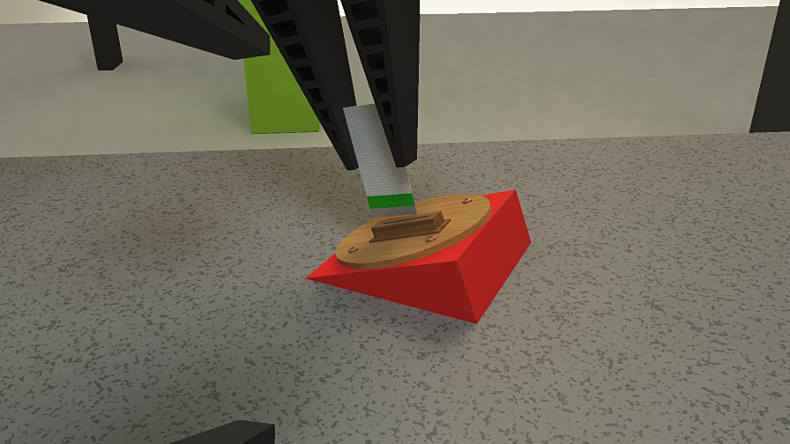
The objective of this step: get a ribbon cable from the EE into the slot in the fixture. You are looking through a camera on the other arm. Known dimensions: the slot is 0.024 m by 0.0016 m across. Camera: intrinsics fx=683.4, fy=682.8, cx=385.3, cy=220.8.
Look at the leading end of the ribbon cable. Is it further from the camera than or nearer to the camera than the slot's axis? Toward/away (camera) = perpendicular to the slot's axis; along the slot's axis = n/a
Further
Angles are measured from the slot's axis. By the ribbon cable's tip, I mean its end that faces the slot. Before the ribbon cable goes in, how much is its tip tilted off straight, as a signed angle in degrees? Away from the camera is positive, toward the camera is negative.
+3.0°
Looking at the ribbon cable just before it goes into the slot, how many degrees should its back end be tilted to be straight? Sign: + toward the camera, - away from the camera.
-3.0°
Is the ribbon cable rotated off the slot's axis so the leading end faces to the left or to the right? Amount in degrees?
4.6 degrees left
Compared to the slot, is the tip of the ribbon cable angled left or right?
Left.
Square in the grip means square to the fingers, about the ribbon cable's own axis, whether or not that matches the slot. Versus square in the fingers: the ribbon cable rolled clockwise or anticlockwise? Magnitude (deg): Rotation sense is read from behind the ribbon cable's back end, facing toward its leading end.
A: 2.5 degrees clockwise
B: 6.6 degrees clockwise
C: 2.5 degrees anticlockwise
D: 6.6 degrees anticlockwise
D
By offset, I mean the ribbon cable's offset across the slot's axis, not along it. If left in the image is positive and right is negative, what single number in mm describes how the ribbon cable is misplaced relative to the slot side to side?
+4 mm
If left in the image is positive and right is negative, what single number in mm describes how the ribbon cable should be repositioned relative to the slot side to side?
-4 mm
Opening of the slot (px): [405, 219]
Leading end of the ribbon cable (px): [394, 215]
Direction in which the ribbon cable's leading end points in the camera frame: [0.24, 0.92, 0.32]
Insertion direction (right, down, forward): [0.32, 0.91, 0.27]
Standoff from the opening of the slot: 2 mm
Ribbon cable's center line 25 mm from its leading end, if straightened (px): [375, 163]
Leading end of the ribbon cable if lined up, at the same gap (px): [404, 215]
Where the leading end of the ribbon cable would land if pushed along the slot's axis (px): [395, 219]
